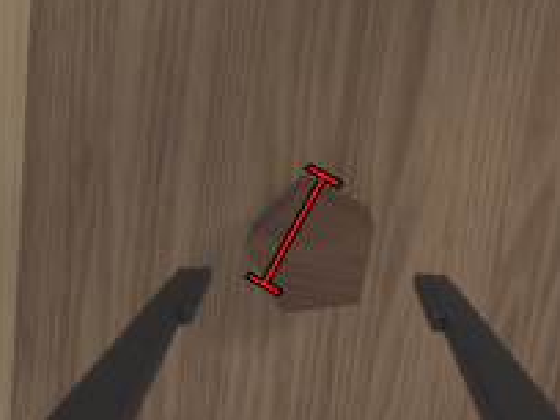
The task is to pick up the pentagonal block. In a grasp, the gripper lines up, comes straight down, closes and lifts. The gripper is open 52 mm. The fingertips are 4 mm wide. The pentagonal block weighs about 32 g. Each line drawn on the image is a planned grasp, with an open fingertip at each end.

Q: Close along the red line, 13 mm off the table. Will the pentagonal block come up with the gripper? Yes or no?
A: Yes
